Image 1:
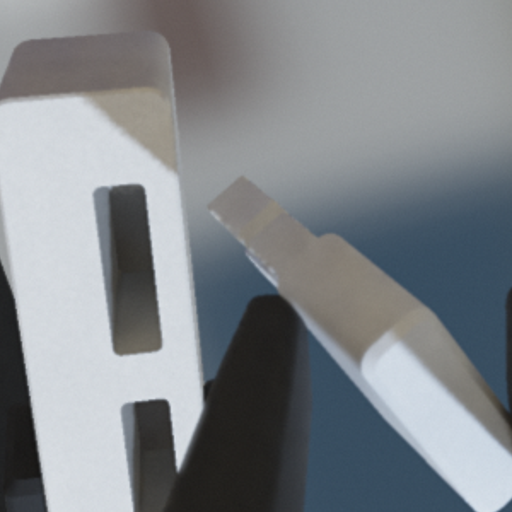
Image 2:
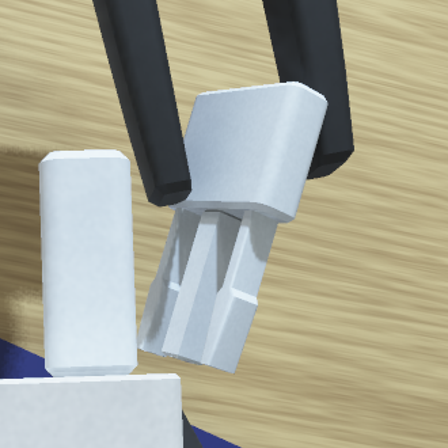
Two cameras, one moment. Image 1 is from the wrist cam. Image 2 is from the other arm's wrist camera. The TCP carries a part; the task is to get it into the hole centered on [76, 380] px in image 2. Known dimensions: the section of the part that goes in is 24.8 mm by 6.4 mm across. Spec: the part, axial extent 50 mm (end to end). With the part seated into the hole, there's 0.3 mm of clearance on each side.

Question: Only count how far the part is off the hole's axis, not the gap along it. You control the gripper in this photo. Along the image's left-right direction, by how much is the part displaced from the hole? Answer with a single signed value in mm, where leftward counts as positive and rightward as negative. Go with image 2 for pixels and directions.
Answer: -18.9 mm
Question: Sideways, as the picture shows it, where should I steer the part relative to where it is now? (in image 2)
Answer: Further left
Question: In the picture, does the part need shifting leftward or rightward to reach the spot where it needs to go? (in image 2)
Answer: It needs shifting leftward.
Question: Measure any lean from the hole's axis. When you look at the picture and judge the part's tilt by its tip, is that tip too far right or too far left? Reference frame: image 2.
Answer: The tip is too far left.
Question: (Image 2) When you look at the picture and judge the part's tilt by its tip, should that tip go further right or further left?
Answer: The tip should go further right.
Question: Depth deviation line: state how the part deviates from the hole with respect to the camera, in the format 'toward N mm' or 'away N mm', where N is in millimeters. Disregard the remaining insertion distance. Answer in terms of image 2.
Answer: away 4.2 mm
